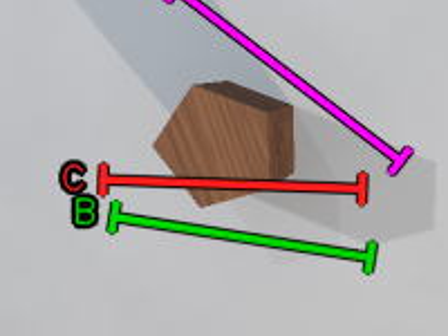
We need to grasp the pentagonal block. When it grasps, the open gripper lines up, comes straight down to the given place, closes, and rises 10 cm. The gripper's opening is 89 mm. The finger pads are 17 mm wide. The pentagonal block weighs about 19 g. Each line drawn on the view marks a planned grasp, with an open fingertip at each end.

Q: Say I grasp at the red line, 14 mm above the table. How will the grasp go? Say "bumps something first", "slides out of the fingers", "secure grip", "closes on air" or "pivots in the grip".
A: secure grip
